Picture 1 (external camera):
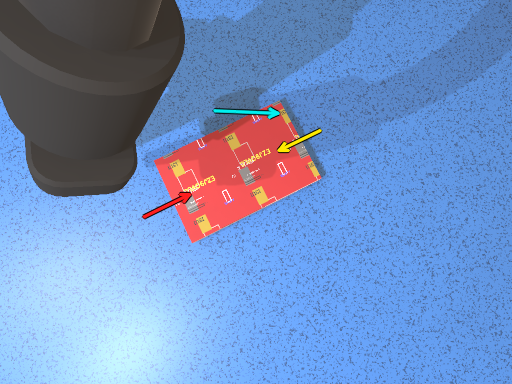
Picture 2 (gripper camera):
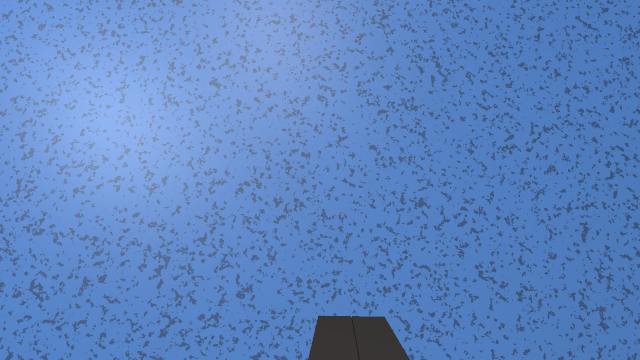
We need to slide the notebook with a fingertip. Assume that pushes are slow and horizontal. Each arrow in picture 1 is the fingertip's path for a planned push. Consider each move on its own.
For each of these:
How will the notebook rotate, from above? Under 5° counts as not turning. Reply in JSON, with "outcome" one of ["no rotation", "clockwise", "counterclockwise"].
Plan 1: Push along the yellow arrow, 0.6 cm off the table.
{"outcome": "no rotation"}
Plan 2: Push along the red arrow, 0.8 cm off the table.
{"outcome": "no rotation"}
